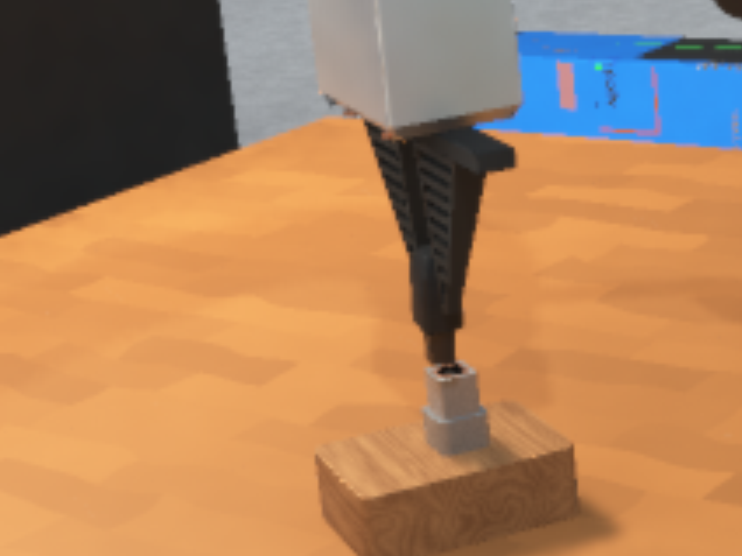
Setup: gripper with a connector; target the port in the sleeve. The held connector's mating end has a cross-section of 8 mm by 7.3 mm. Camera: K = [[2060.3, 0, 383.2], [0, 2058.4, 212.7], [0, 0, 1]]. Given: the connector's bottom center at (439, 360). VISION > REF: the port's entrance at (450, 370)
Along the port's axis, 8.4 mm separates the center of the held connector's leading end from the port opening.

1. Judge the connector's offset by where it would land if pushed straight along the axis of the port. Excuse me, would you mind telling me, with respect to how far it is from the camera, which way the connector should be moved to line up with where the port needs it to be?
Farther from the camera

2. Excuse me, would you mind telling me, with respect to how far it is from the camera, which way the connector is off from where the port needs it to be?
Too near the camera

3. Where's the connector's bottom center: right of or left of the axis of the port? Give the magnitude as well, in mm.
2.8 mm left

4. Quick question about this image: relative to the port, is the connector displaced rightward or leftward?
It's displaced leftward.

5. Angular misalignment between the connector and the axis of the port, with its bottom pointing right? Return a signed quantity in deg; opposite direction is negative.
-3

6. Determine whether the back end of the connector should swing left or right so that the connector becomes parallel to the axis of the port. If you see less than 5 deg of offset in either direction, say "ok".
ok

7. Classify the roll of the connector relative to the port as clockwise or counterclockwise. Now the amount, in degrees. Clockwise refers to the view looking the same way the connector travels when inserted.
Hard to tell from this view: somewhere between 34 deg clockwise and 28 deg counterclockwise. I'd look again from closer, or from another side.

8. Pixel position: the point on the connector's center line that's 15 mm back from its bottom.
(437, 315)

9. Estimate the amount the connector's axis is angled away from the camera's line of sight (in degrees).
63

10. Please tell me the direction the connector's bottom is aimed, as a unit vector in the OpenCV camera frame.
[0.06, 0.92, 0.39]

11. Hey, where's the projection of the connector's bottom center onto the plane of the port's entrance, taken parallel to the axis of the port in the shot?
(442, 386)
